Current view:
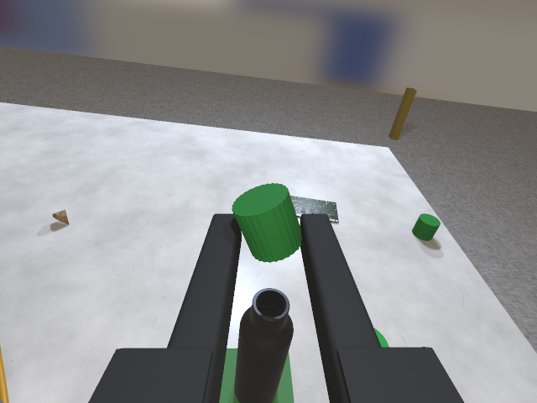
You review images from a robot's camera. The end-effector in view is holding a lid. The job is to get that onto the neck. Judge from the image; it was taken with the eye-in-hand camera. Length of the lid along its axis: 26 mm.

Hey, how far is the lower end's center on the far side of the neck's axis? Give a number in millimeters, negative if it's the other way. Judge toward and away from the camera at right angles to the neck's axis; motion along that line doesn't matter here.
8
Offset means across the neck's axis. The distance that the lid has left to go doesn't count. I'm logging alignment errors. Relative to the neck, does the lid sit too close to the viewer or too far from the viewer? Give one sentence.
It sits too far from the viewer.
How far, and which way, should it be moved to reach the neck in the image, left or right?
3 mm right
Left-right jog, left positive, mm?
-3 mm
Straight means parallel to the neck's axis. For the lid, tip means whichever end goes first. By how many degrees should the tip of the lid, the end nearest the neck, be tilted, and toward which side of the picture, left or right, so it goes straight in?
25° to the left
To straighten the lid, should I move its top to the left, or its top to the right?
Top to the right
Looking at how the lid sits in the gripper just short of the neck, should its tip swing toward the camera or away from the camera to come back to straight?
Its tip should swing 2° away from the camera.
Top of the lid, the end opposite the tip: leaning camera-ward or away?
Away
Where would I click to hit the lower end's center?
(276, 243)
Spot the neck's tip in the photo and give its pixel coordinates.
(271, 303)
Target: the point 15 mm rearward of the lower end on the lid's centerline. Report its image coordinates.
(267, 218)
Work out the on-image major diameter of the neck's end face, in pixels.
36
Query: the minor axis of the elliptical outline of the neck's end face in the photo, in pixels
31
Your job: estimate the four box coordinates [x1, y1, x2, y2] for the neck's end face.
[253, 288, 289, 319]
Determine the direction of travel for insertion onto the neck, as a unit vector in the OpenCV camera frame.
[-0.11, 0.81, 0.58]
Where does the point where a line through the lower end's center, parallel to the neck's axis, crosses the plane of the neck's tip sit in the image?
(268, 289)
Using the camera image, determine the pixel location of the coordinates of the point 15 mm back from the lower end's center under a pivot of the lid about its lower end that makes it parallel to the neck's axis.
(280, 219)
